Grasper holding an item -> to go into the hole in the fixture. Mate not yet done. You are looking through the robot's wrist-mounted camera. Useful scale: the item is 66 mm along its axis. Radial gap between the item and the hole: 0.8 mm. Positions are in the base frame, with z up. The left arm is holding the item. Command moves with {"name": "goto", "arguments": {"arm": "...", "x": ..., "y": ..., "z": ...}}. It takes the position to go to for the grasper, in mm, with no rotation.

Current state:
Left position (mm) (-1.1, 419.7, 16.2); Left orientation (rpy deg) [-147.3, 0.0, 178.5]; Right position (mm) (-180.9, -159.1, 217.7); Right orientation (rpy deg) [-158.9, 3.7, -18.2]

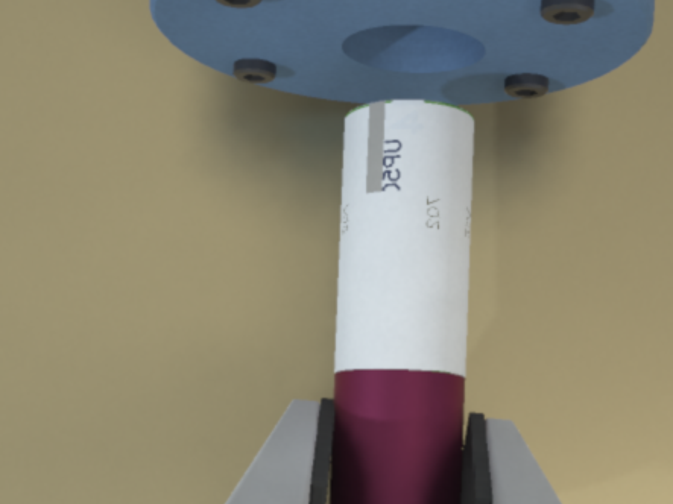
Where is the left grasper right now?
(-1.1, 419.7, 16.2)
